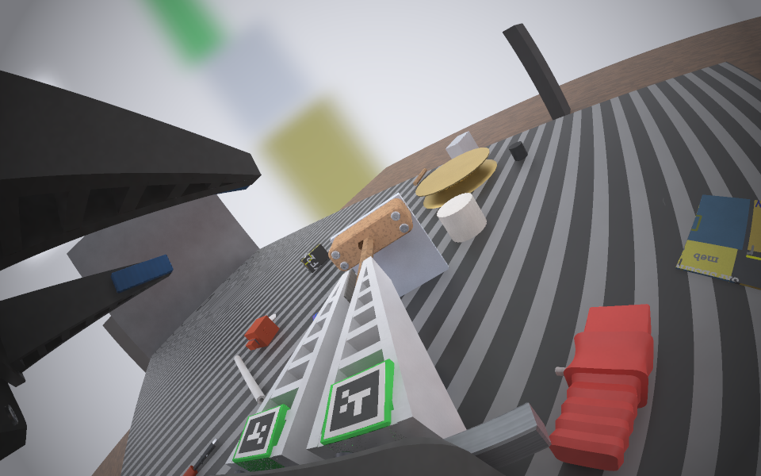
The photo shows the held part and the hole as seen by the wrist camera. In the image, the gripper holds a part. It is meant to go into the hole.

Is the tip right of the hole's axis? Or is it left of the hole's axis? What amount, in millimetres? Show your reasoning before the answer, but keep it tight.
Tip at (369, 242), hole at (363, 245)
Gap along the axis ≈ 0.3 mm
Pushed straight in, it lands at (369, 242)
Its miss has a component of 4.7 px right
Scale that way ≈ 1.69 px/mm
Offset = 4.7 / 1.69 = 2.8 mm
Answer: 2.8 mm right
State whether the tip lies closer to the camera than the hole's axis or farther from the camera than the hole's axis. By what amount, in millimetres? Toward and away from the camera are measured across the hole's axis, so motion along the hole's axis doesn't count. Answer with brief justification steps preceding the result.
Tip at (369, 242), hole at (363, 245)
Gap along the axis ≈ 0.3 mm
Pushed straight in, it lands at (369, 242)
Its miss has a component of 4.4 px closer to the camera
Scale that way ≈ 1.55 px/mm
Offset = 4.4 / 1.55 = 2.8 mm
Answer: 2.8 mm closer
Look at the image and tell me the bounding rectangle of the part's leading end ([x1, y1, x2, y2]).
[363, 237, 374, 247]
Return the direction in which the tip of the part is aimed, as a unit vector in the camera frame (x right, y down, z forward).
[0.03, -0.41, 0.91]
